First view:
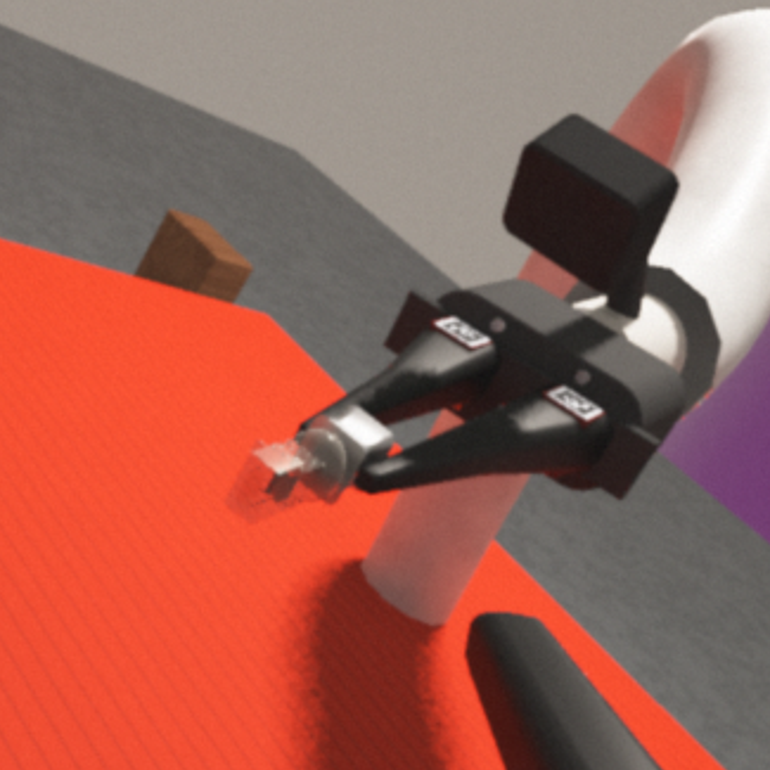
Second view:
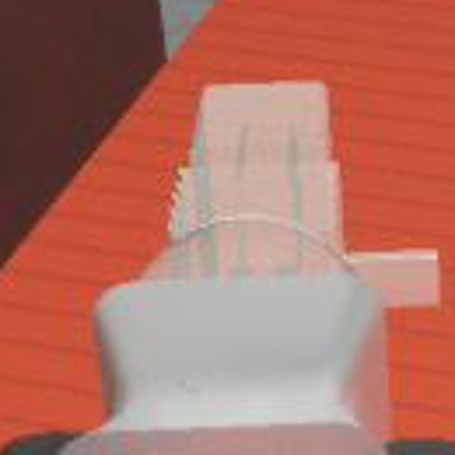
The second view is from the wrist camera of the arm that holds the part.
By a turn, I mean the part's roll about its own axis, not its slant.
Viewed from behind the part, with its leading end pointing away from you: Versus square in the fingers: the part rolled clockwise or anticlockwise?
anticlockwise
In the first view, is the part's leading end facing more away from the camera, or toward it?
toward
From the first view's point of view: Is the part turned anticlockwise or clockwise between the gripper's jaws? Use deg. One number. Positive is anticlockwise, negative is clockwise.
-4
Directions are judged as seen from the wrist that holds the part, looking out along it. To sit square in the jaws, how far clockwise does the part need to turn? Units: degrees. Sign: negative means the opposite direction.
4
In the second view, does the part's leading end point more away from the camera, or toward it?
away
